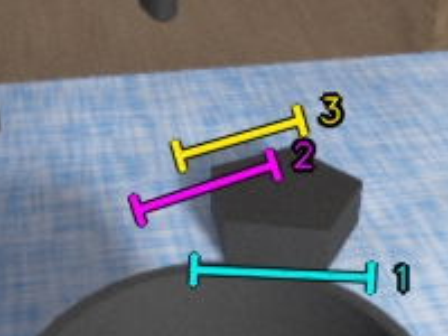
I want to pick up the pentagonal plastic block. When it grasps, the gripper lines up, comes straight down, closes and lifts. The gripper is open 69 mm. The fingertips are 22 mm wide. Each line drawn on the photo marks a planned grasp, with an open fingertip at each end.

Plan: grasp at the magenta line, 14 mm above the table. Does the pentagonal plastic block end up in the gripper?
No
